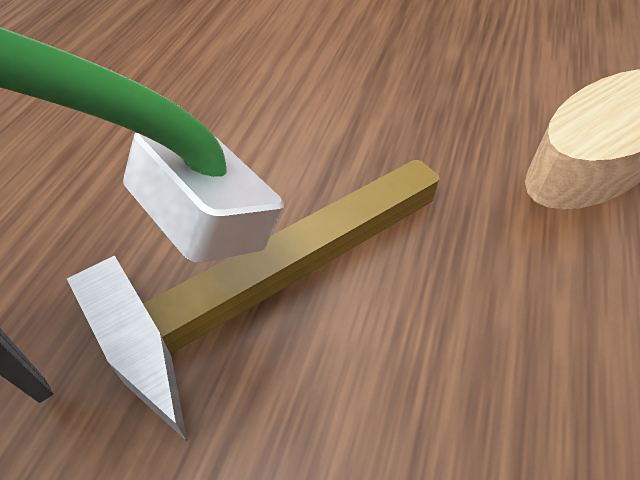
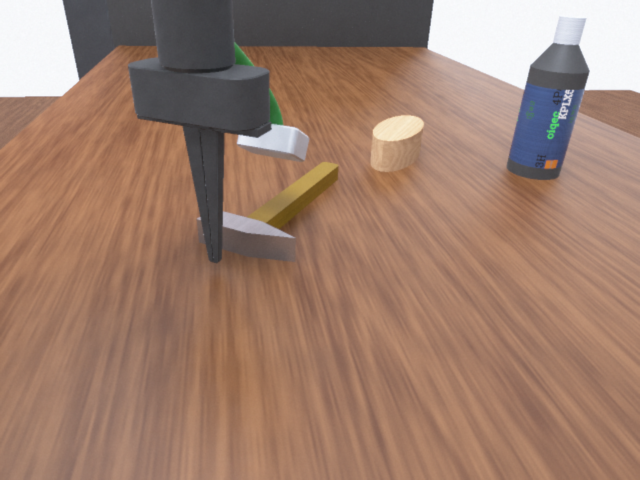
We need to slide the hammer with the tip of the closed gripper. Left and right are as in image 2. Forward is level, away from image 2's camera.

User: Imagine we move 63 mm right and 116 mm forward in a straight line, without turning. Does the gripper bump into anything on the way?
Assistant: Yes
